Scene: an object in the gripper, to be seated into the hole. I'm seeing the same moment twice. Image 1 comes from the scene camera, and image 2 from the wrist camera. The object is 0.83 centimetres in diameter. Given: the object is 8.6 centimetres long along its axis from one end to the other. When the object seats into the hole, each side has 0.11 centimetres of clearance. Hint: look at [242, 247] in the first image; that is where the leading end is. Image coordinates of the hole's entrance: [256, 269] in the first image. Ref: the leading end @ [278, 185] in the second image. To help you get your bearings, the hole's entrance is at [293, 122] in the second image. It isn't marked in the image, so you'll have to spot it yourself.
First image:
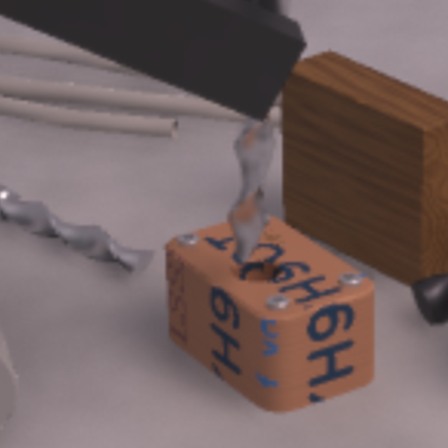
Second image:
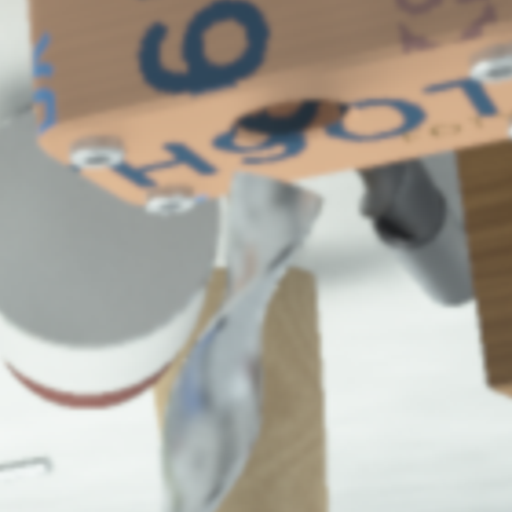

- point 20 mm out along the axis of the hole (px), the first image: [254, 186]
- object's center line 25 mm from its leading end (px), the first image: [251, 166]
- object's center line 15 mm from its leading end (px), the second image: [232, 347]
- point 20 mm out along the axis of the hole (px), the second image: [317, 337]
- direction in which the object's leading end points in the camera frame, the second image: [0.28, -0.95, 0.15]
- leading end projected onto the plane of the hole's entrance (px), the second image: [270, 112]
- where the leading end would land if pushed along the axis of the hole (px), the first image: [243, 275]
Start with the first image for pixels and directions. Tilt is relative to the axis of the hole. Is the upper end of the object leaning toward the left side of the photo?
No
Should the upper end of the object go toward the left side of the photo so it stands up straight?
Yes
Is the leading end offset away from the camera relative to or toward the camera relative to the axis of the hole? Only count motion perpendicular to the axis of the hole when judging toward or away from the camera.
toward
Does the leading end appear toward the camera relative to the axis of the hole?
yes
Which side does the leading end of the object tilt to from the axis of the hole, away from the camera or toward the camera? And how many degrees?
21 degrees away
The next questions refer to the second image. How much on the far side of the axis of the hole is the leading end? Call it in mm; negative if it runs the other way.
-3.6
